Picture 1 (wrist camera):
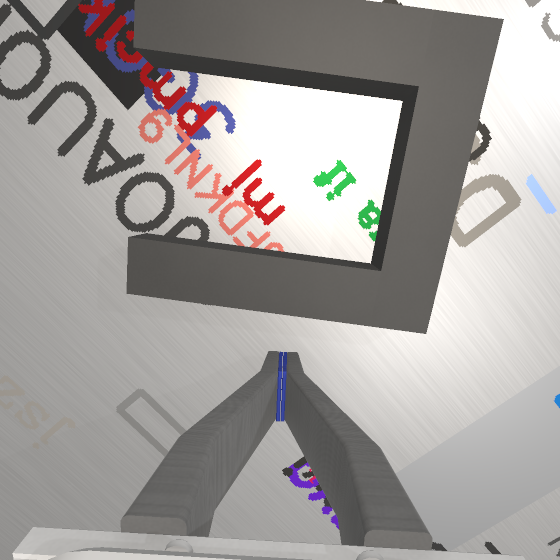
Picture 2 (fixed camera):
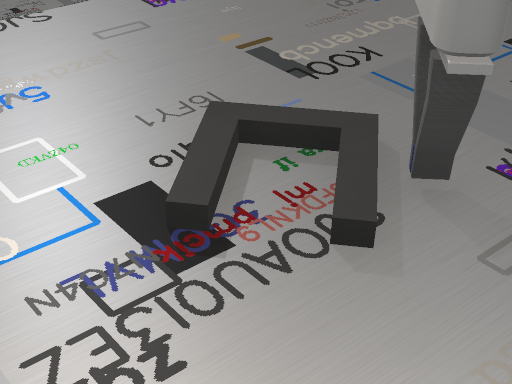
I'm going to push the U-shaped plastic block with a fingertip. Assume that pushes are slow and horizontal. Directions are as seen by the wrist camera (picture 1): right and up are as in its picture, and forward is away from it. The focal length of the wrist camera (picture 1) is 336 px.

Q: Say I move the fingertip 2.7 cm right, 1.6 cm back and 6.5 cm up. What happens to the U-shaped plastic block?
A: It slides, and turns counterclockwise by about 10° (seen from above).
